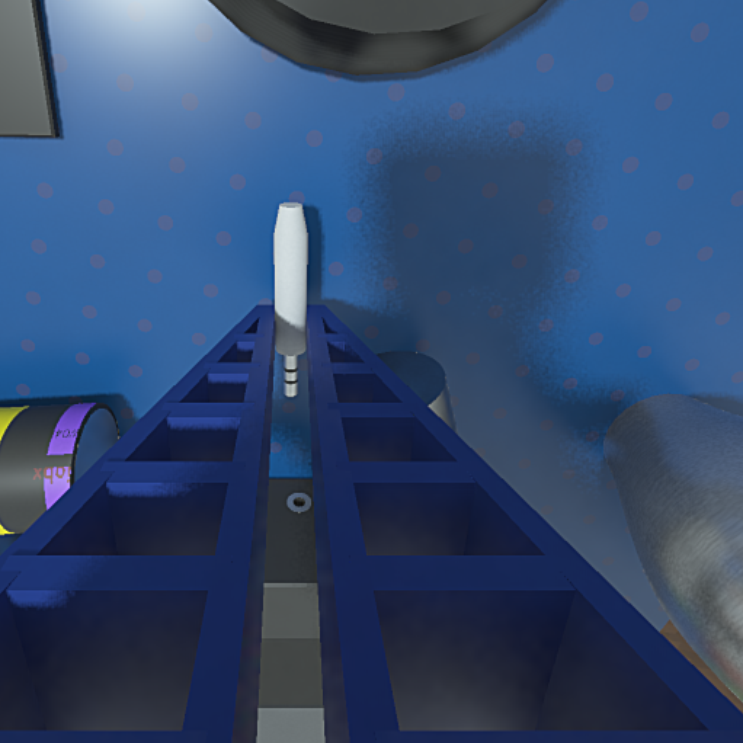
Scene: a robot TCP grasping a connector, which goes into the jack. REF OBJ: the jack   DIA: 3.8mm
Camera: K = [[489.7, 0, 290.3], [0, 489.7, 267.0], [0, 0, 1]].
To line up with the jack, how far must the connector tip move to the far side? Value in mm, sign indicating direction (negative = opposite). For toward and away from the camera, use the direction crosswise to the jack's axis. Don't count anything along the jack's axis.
4.7
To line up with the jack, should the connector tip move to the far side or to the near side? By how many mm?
Far side, 4.7 mm
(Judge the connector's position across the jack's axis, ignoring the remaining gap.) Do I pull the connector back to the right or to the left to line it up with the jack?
right
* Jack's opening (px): (299, 502)
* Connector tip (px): (290, 394)
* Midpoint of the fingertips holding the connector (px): (290, 318)
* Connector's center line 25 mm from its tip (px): (290, 309)
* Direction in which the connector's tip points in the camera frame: [0.00, 0.94, 0.35]
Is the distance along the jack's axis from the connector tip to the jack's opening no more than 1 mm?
No
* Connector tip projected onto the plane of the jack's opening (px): (290, 514)
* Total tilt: 0 deg
